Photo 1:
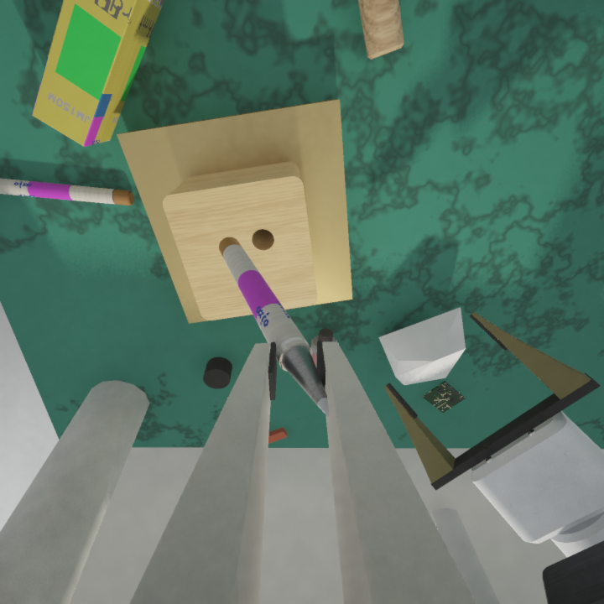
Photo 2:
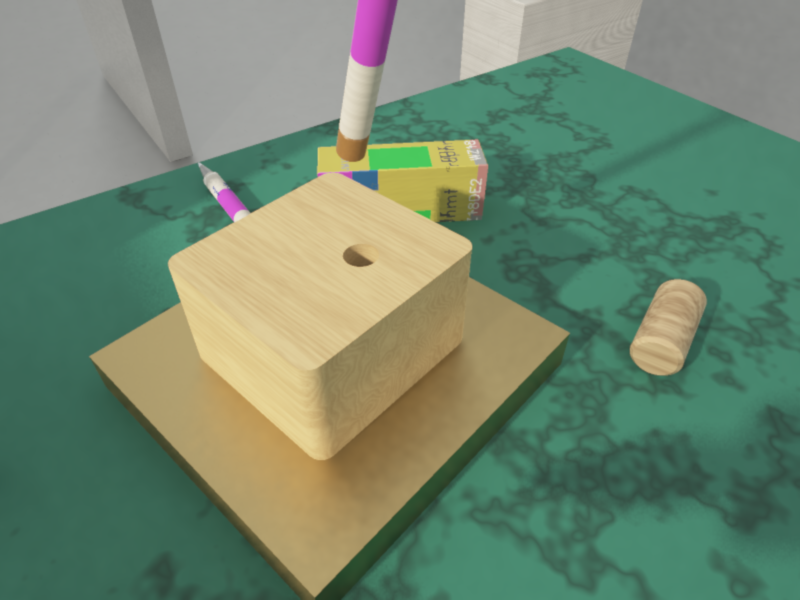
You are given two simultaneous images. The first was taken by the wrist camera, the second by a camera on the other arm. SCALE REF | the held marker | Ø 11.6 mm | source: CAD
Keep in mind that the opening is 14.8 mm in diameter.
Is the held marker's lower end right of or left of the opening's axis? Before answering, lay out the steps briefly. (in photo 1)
Leading end at (228, 246), opening at (263, 239)
Gap along the axis ≈ 35.1 mm
Pushed straight in, it lands at (235, 225)
Its miss has a component of 29.8 px left
Scale that way ≈ 1.56 px/mm
Offset = 29.8 / 1.56 = 19.1 mm
Answer: Left
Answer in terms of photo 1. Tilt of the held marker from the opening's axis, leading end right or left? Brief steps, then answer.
Leading end at (228, 246)
50 mm back along its center line: (253, 287)
If it were straight, that would be at (214, 289)
The difference has a component of 37.7 px right
At about 2.35 px/mm, that's 37.7 / 2.35 = 16.0 mm
Its tail end leans asin(16.0 / 50) = 19° that way, so its leading end points left
Answer: Left
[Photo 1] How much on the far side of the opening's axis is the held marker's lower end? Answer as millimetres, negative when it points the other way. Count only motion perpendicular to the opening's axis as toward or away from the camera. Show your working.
Photo 1: leading end at (228, 246), opening at (263, 239)
Photo 2: leading end at (350, 152), opening at (360, 255)
Let g be the gap along the axis, d the offset away from photo 1's camera, and s the offset to the right in photo 1
s ≈ -19.2 mm
In photo 1 it looks 5.6 mm out along the axis: 0.36 g + 0.93 d + 0.11 s = 5.6
In photo 2 it looks 39.7 mm out along the axis: 0.78 g - 0.22 d - 0.59 s = 39.7
Solving: g = 34.9 mm, d = -5.2 mm
Answer: -5.2
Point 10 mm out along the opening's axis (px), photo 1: (262, 245)
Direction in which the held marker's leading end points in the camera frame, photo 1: [-0.39, -0.49, 0.78]
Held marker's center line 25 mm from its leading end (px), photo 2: (359, 101)
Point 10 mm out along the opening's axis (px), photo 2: (359, 235)
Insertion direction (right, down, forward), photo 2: [0.01, 0.72, 0.69]
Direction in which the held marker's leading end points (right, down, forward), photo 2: [-0.18, 0.50, 0.84]
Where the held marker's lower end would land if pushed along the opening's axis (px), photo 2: (355, 226)
